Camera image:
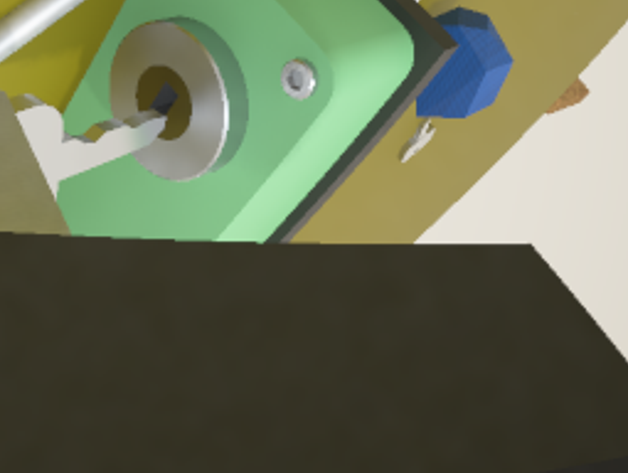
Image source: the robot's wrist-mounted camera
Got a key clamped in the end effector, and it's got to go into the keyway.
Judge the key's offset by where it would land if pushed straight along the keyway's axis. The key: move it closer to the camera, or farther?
Farther

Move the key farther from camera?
Yes

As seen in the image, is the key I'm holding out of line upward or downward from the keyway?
downward

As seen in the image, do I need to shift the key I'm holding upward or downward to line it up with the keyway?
upward

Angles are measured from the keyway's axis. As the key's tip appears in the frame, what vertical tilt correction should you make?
Tip tilted down

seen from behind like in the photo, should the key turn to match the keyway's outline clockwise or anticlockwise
clockwise

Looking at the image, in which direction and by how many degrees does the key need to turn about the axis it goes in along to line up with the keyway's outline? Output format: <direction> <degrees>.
clockwise 23
